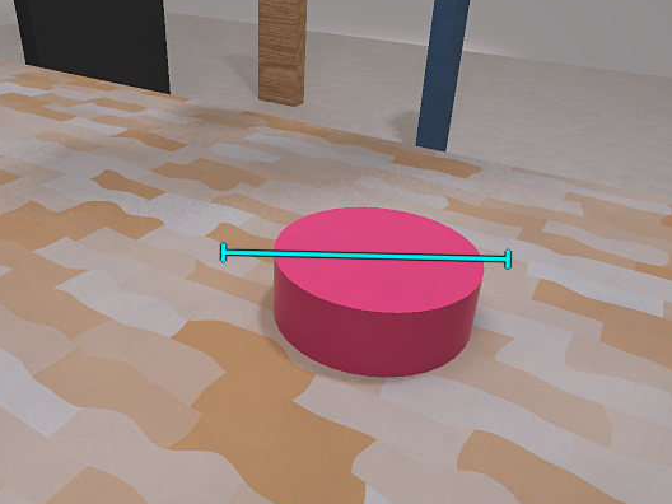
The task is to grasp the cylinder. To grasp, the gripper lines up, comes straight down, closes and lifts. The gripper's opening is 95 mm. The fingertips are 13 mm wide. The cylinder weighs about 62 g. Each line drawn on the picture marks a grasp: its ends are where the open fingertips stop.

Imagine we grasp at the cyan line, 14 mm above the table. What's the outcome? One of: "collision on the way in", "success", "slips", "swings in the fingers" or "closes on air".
success
